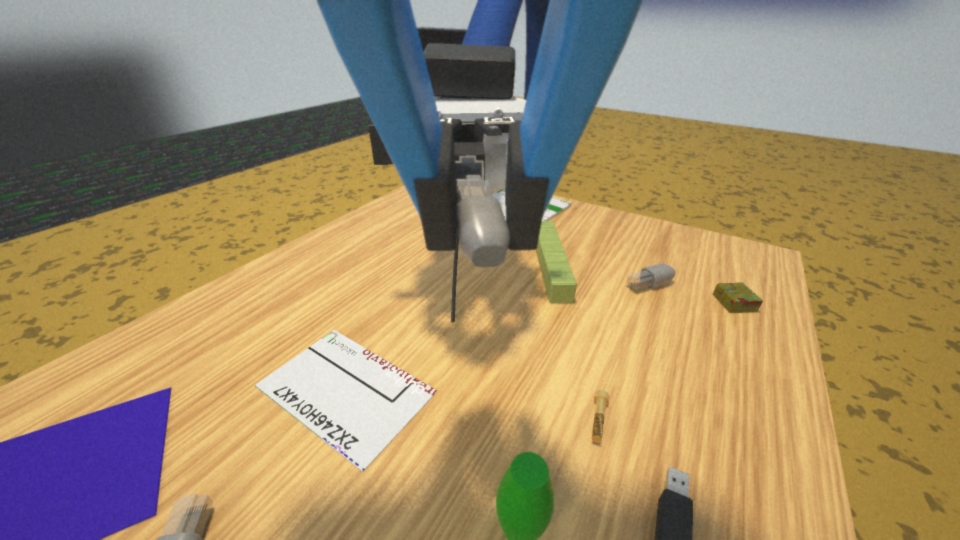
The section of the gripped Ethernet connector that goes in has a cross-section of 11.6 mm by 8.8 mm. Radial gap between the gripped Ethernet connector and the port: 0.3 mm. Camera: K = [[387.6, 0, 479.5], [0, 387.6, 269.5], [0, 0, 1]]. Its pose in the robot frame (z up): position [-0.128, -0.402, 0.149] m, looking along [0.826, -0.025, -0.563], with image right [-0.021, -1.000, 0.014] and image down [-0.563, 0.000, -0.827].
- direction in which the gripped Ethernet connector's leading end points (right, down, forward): [-0.16, -0.72, 0.67]
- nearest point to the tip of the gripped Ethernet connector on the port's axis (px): [467, 189]

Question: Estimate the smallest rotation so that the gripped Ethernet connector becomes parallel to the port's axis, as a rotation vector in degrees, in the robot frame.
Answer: [-1, 17, -8]

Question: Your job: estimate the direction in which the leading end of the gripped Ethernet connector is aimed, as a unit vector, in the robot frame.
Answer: [0.96, 0.15, 0.22]
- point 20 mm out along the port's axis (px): [467, 185]

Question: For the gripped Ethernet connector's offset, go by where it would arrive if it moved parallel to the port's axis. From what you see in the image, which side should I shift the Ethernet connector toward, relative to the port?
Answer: The left

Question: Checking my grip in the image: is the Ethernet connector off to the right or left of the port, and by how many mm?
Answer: Right, 1.4 mm
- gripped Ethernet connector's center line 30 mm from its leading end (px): [485, 240]
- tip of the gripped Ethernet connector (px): [471, 187]
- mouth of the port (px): [468, 170]

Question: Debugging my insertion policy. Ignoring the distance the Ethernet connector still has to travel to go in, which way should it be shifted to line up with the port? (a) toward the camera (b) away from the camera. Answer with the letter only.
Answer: b

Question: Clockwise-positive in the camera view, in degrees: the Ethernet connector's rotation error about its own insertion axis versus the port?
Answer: 7°

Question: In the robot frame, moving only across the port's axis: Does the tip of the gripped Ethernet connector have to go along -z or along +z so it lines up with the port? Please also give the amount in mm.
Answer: -z, 0.8 mm

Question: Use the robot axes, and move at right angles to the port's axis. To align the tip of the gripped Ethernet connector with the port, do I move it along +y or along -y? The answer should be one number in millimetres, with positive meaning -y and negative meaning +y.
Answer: -1.4

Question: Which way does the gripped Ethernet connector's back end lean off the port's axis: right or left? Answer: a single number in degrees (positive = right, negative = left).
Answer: +8

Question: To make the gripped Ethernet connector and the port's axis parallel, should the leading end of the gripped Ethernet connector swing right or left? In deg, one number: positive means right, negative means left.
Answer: +8

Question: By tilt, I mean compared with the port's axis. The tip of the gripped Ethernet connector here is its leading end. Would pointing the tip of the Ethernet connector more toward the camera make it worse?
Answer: Yes

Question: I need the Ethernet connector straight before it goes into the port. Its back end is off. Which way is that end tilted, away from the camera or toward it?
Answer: Away from the camera.
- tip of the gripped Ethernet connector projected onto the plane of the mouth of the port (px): [471, 169]
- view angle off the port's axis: 16°

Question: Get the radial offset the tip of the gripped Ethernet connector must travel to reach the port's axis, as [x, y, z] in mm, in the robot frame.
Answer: [-0.1, 1.4, -0.8]
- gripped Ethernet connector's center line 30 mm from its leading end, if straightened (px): [471, 217]
